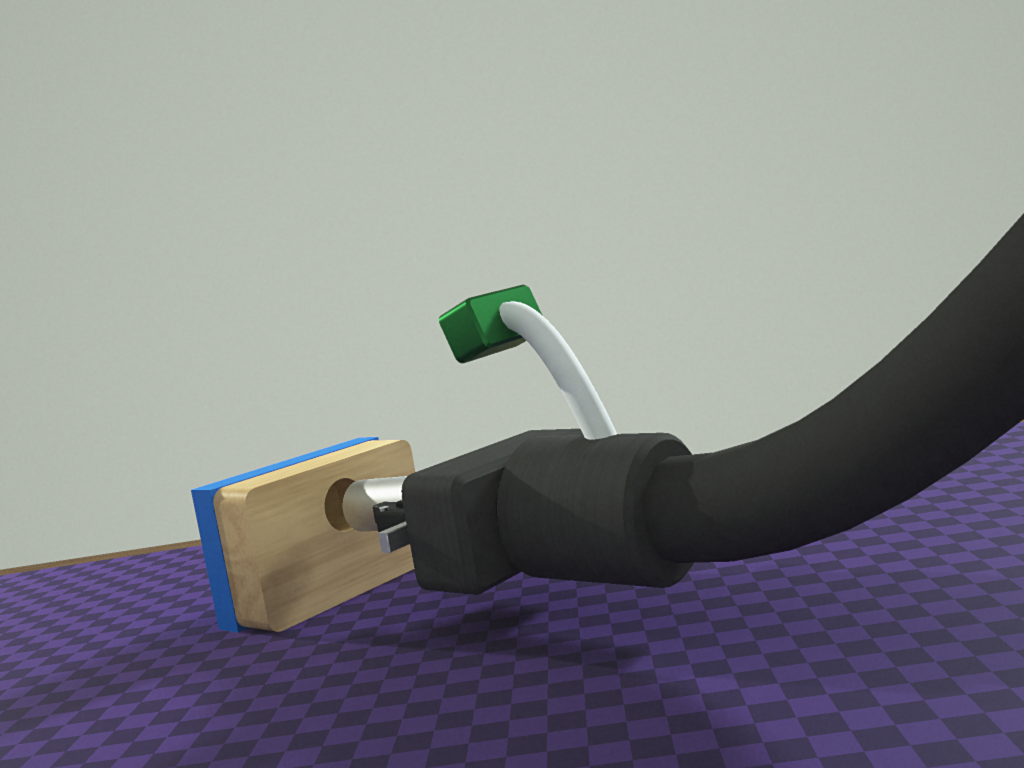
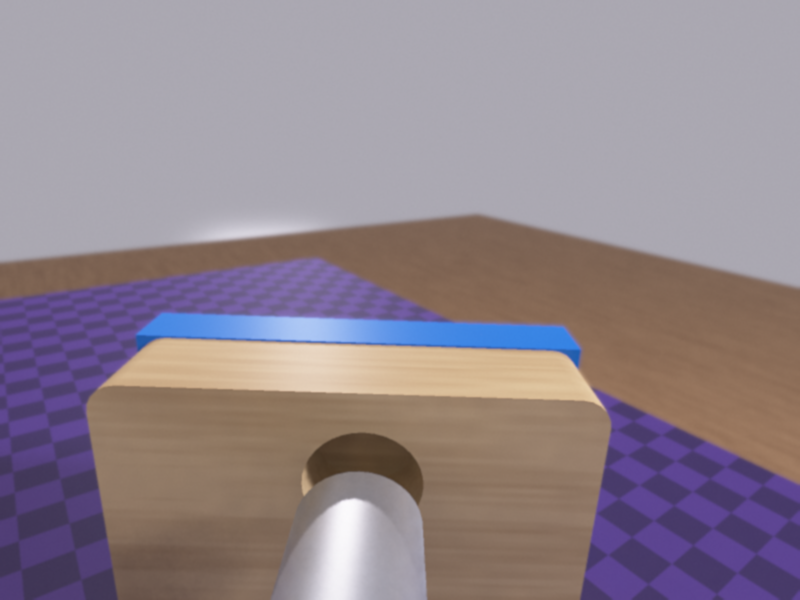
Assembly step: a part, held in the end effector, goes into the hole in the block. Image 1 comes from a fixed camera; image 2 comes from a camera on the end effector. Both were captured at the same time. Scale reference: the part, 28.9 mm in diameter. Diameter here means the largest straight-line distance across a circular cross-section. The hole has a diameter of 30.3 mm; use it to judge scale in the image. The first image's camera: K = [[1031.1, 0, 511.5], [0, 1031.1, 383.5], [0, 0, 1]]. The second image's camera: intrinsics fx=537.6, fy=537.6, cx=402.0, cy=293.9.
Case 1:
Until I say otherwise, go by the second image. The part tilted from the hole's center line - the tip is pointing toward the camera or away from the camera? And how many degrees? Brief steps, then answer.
Tip at (358, 522)
10 mm back along its center line: (355, 554)
If it were straight, that would be at (355, 557)
The difference has a component of 2.4 px toward the camera
At about 3.8 px/mm, that's 2.4 / 3.8 = 0.6 mm
Its tail end leans asin(0.6 / 10) = 3° that way, so its tip points away from the camera
=> Away, 3 deg
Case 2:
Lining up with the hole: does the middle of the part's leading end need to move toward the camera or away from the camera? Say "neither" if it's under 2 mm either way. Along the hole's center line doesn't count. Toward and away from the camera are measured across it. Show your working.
The second image: tip at (358, 522), hole at (362, 485)
The first image: tip at (360, 505), hole at (345, 504)
Let g be the gap along the axis, d the offset away from the second image's camera, and s the offset to the right in the second image
s ≈ 0.0 mm
In the second image it looks 8.0 mm out along the axis: 0.62 g + 0.79 d = 8.0
In the first image it looks 0.4 mm across the axis (down is positive): 0.97 d - 0.22 s = 0.4
Solving: g = 12.4 mm, d = 0.4 mm
=> neither
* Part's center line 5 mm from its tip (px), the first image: (366, 505)
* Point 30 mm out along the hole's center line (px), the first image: (381, 505)
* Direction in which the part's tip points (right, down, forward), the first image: [-0.76, 0.12, 0.64]
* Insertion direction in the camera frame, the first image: [-0.77, 0.05, 0.63]
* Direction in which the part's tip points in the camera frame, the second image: [0.00, -0.26, 0.97]
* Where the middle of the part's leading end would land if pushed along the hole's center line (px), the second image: (362, 486)
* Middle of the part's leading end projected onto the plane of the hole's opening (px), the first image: (345, 505)
